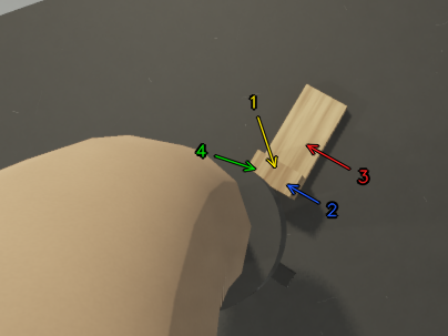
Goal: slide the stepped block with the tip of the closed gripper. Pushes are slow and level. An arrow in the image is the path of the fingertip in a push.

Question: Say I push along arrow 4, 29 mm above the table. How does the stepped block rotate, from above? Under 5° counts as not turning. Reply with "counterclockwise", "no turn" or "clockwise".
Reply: counterclockwise

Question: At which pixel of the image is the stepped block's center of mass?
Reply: [291, 154]

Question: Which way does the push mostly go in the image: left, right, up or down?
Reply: right

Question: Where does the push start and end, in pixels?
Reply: From [215, 156] to [254, 168]
